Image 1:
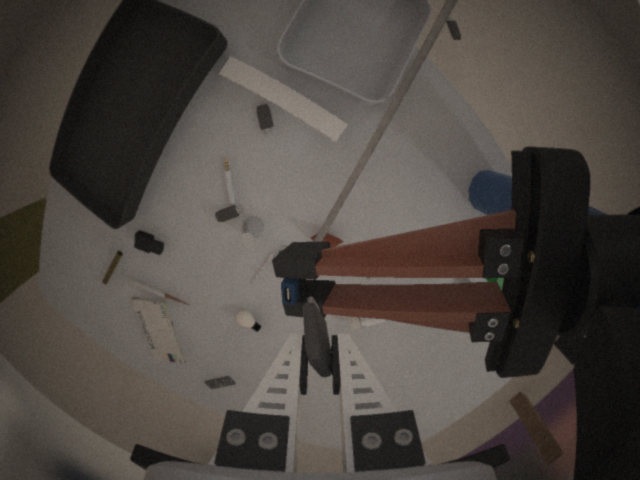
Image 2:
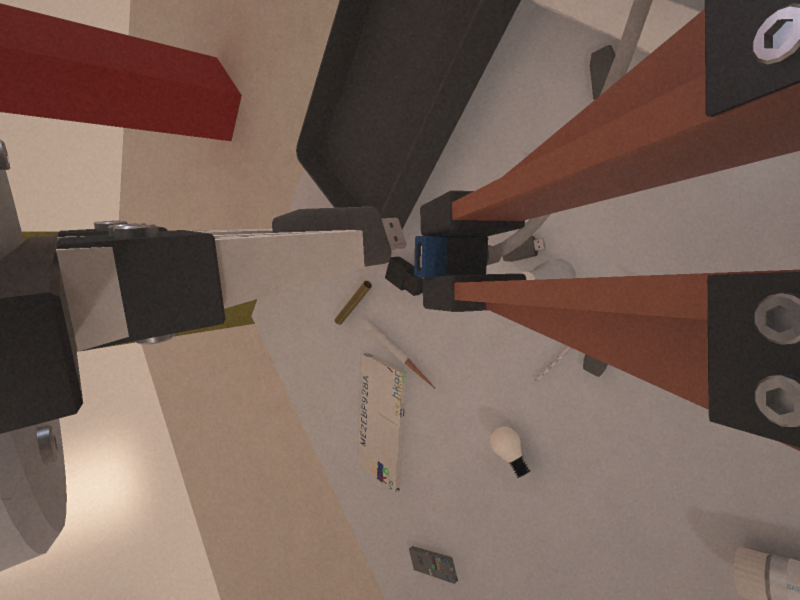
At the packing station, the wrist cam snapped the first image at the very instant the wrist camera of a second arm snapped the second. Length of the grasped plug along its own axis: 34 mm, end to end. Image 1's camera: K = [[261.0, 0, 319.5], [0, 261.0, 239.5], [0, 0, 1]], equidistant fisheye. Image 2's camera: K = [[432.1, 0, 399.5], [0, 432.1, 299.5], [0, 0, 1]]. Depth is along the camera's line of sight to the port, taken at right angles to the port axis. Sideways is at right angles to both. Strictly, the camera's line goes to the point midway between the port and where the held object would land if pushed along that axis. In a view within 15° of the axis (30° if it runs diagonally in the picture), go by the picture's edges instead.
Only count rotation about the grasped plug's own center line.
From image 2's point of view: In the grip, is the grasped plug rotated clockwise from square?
No

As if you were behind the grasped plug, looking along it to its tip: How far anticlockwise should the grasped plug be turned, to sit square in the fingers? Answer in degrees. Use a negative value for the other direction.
-24

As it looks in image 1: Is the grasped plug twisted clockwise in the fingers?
No
